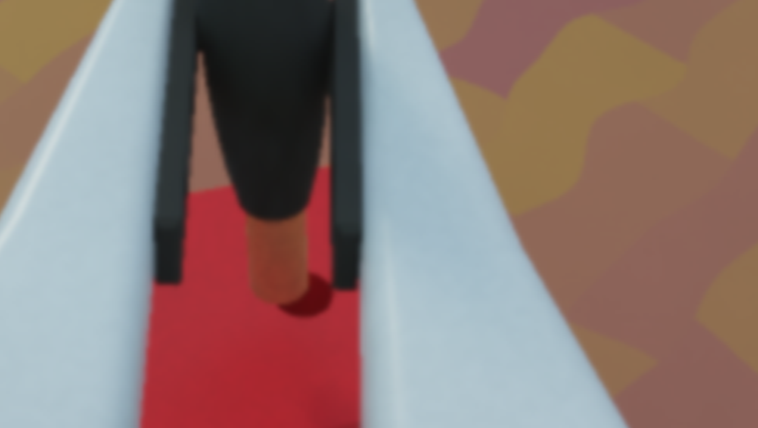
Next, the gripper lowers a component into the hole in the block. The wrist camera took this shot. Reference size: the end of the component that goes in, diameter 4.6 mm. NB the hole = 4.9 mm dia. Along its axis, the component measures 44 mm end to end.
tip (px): x=279, y=283
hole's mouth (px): x=303, y=294
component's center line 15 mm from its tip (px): x=270, y=136
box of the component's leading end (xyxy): [250, 263, 308, 305]
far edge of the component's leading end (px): x=280, y=263
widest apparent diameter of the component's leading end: 59 px
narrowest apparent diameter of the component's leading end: 42 px
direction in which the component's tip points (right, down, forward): [0.04, 0.81, 0.58]
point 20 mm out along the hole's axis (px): x=313, y=115
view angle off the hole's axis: 40.6°
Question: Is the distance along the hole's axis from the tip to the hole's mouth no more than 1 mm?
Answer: no
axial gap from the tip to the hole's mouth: 5 mm
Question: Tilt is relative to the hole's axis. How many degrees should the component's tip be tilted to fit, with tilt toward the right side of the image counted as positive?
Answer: -4.3°
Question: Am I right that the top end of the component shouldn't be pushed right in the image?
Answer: No
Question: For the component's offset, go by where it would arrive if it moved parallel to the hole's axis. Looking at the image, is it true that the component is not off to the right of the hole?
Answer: Yes
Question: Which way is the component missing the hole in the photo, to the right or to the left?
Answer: It's missing it to the left.
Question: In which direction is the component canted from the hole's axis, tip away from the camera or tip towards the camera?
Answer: towards
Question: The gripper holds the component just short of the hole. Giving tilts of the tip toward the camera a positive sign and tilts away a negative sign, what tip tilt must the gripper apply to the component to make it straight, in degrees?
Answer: -4.0°
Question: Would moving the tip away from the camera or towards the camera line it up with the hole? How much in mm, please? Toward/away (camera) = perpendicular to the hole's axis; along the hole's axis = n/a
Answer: 4 mm away
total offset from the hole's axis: 4 mm
